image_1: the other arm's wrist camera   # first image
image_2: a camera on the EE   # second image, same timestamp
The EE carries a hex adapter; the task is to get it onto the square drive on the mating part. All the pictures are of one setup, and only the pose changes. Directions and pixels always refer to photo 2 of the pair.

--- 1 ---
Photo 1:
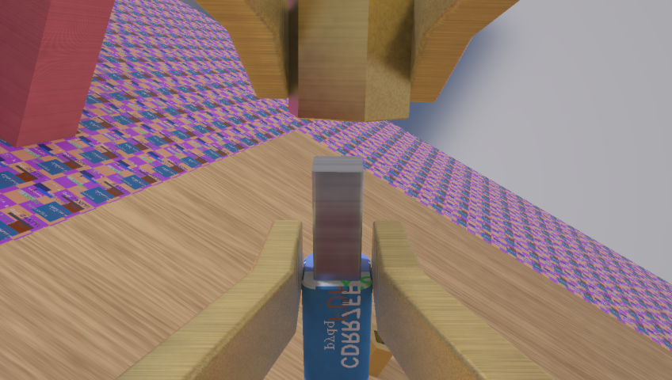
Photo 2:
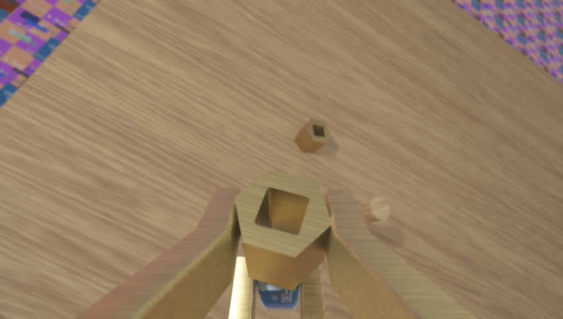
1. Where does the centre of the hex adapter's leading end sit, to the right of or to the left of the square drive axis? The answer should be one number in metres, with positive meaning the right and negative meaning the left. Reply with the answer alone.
0.002

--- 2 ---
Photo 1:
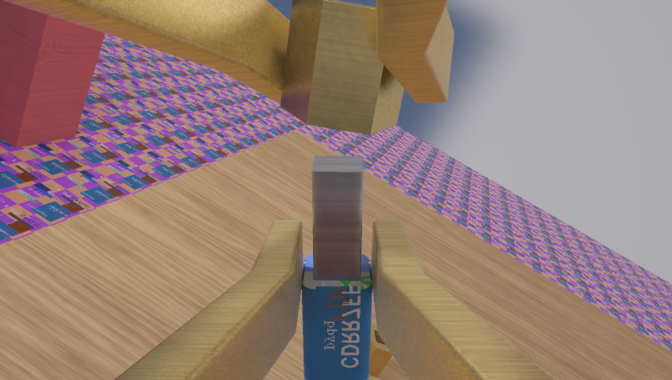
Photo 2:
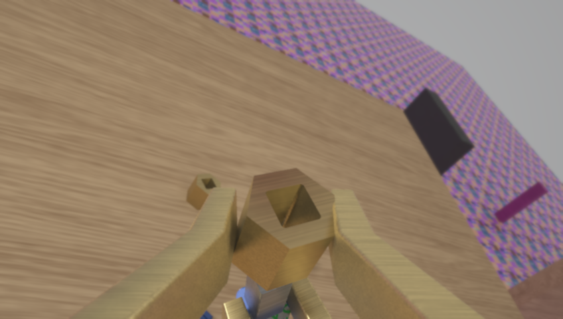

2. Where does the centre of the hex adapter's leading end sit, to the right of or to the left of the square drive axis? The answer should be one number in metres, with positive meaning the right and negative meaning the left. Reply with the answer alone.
-0.002
